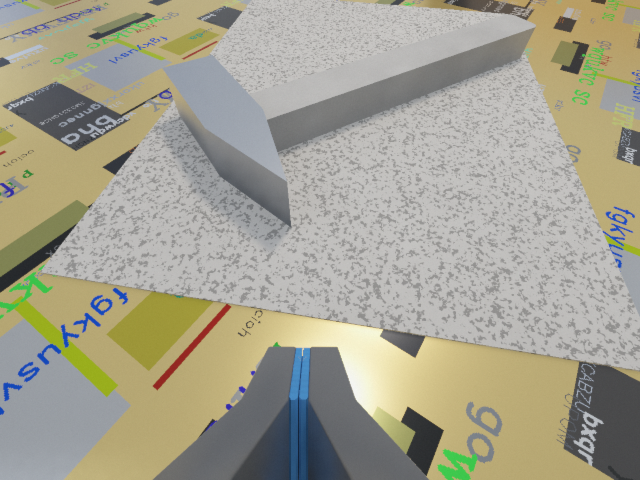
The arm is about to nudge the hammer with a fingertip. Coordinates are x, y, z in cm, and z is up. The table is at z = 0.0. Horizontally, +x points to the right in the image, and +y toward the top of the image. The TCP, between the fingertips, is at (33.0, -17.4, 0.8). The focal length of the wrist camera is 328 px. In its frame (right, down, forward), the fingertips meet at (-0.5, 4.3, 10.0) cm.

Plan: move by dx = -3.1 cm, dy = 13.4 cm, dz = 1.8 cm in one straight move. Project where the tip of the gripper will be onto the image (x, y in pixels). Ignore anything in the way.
(247, 87)

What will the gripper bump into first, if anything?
The hammer

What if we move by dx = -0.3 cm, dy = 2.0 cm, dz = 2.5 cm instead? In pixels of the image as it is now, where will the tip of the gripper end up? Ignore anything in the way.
(291, 284)

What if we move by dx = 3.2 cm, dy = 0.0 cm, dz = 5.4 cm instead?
(479, 308)
